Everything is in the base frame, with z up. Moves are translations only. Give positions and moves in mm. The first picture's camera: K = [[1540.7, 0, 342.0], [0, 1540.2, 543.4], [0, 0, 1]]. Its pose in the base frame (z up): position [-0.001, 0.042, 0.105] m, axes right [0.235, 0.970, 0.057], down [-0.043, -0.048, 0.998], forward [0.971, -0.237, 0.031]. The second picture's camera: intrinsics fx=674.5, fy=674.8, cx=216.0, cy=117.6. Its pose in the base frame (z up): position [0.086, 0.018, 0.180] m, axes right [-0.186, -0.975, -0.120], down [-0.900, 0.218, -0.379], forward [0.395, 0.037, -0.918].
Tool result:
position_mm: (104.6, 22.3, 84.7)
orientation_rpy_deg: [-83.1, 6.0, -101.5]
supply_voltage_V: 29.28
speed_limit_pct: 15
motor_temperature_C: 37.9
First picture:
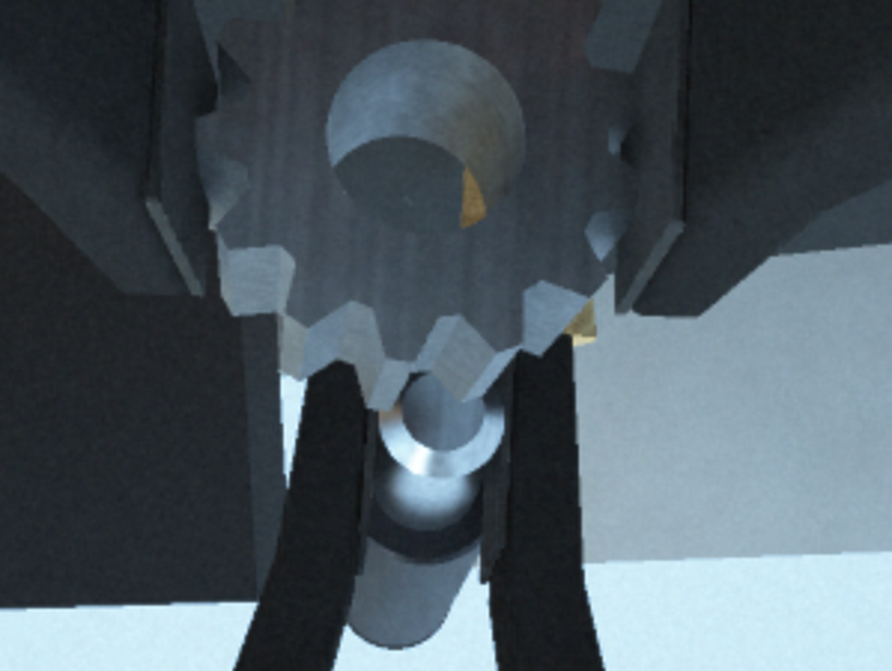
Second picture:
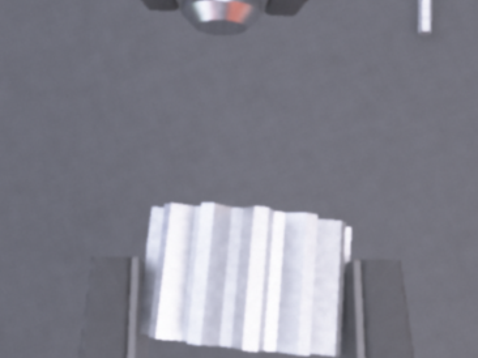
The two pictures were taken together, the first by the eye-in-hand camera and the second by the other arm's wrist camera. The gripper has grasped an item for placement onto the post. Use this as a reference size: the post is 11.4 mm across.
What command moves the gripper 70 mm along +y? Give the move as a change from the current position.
(0.0, 70.0, 0.0)

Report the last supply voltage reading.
29.28 V
